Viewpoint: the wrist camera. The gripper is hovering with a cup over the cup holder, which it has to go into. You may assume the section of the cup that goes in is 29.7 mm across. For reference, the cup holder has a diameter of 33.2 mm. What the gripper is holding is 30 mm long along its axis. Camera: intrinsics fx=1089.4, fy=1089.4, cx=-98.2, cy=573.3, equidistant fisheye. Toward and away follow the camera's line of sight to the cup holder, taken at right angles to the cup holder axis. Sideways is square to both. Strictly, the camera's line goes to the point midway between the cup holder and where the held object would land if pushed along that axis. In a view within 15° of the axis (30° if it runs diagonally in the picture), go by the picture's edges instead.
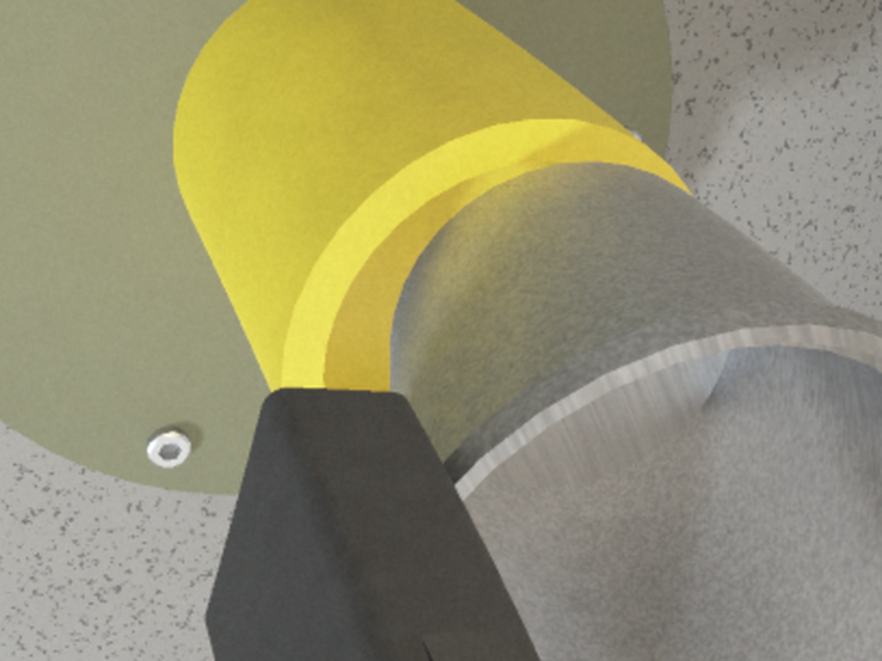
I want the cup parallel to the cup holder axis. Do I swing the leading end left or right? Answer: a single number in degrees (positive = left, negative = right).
7
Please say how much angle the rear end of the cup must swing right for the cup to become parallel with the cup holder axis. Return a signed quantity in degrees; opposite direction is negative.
7
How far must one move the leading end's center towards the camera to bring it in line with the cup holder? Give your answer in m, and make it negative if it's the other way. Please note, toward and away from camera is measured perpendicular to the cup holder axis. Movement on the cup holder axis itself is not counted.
-0.0010
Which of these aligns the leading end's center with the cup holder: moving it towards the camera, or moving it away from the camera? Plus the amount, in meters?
Away, 0.0010 m
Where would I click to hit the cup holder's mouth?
(512, 349)
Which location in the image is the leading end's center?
(571, 339)
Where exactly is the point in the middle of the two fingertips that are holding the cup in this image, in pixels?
(643, 521)
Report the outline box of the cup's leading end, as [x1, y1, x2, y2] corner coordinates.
[390, 162, 739, 486]
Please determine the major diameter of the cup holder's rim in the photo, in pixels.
391 px
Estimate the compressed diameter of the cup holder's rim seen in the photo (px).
300 px
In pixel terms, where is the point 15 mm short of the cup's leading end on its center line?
(632, 465)
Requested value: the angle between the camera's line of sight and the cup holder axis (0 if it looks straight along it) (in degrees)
44°
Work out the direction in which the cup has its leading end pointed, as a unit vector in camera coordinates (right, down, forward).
[0.18, -0.71, 0.68]
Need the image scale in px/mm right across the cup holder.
11.9
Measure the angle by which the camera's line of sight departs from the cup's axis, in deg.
38°
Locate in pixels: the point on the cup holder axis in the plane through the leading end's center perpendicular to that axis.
(534, 380)
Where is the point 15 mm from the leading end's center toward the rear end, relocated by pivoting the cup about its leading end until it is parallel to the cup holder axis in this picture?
(665, 466)
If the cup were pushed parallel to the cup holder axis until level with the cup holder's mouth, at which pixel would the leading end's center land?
(548, 308)
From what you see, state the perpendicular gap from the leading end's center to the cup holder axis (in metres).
0.0045 m
